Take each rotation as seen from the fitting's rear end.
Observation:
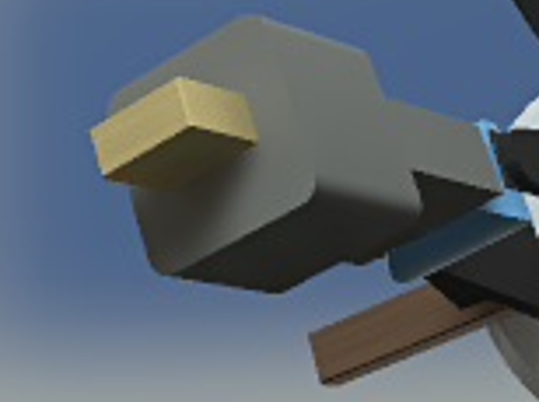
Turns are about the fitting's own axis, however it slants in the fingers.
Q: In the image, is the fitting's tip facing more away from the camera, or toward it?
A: toward
